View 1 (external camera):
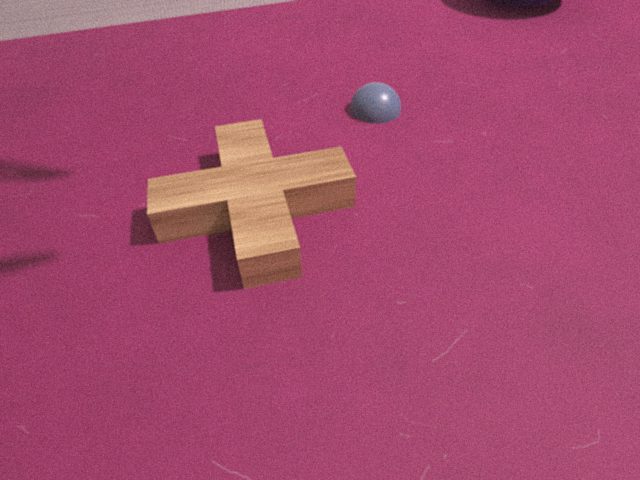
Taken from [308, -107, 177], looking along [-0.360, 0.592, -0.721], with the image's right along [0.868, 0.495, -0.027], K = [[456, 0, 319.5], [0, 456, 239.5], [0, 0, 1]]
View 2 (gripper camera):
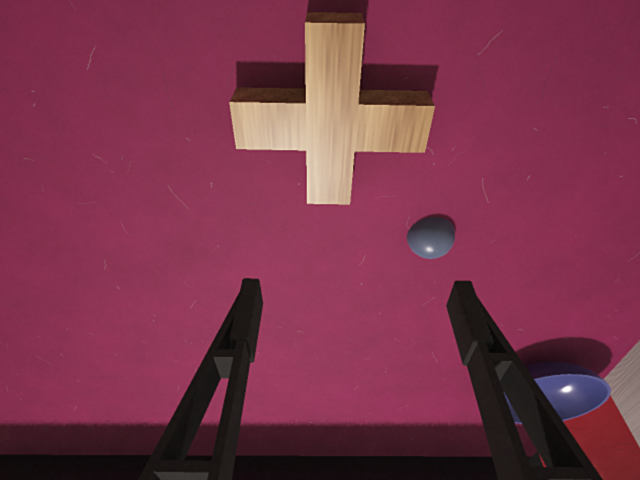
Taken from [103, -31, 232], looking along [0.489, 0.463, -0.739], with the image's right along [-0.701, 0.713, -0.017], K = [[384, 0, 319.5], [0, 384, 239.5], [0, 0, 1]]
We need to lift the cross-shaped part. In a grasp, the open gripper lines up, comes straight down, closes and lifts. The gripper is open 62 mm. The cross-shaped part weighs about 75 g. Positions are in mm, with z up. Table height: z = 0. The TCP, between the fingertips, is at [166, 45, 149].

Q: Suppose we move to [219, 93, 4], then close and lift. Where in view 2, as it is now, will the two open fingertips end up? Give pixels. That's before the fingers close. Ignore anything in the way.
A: [293, 202] and [377, 203]

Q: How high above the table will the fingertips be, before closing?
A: 4 mm

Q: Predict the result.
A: The fingers miss it, and close on air.

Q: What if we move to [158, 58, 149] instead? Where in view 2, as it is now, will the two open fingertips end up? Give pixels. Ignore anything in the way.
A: [306, 298] and [491, 300]

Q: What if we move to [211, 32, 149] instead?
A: [158, 330] and [324, 332]

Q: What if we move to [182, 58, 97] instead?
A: [277, 233] and [410, 234]
